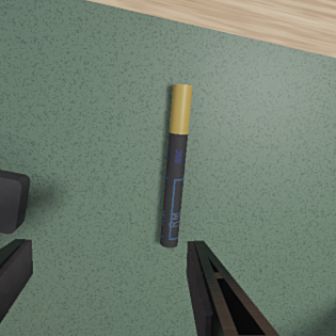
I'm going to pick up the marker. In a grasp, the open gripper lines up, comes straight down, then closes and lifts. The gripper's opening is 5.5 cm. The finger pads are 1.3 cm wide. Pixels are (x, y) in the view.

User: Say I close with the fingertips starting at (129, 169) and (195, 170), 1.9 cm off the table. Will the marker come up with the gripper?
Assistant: No
